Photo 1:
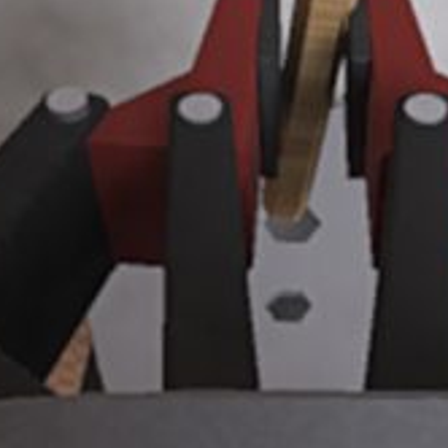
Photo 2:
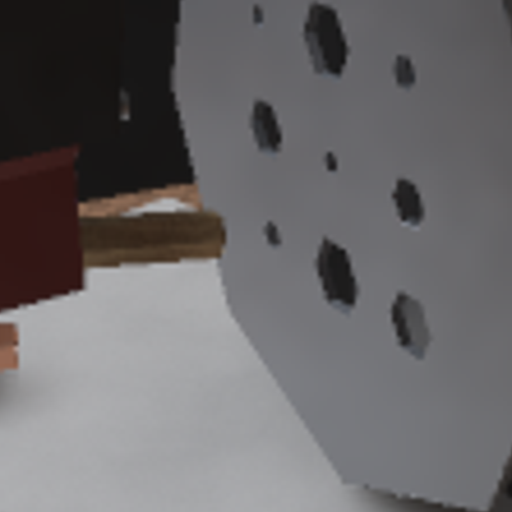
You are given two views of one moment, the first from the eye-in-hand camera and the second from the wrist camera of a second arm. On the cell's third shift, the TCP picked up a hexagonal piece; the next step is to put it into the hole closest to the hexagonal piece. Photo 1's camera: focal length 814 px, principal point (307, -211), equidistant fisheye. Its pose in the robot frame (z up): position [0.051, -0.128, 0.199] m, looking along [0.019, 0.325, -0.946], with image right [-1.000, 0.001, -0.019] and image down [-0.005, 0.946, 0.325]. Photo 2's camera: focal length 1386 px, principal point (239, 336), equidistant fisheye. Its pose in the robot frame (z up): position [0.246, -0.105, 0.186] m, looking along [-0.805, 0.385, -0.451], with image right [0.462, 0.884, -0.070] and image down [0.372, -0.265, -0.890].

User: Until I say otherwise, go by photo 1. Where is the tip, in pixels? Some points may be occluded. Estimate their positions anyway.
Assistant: (283, 206)

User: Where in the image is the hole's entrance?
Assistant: (288, 305)

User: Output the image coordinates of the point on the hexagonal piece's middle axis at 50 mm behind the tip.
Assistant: (324, 3)

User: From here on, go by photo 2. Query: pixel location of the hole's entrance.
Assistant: (407, 203)

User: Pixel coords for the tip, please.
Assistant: (219, 233)

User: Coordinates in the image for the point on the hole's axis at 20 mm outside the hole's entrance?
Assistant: (309, 229)

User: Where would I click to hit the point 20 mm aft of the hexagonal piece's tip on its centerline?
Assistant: (100, 241)

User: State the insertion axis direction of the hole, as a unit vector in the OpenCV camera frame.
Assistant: [0.88, -0.26, 0.39]

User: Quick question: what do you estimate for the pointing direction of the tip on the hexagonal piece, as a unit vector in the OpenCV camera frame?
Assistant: [0.94, -0.09, 0.33]

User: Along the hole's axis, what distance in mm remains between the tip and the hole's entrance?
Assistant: 37 mm

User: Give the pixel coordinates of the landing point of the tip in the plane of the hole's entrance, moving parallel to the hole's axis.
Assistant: (407, 184)

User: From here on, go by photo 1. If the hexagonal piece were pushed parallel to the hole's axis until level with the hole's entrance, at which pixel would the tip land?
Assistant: (287, 319)

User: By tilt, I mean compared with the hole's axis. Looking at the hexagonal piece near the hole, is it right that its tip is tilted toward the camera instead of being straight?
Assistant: No

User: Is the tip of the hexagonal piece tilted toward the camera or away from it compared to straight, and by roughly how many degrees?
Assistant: Away from the camera, 8°

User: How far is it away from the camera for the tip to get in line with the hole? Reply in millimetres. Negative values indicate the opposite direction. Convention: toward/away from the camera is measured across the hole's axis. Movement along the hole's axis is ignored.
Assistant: 4

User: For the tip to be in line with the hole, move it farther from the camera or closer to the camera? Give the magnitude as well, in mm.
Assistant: Farther, 4 mm

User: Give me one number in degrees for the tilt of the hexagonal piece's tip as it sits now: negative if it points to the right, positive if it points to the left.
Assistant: +7°

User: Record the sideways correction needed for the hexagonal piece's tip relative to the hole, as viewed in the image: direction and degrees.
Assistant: Right, 7°
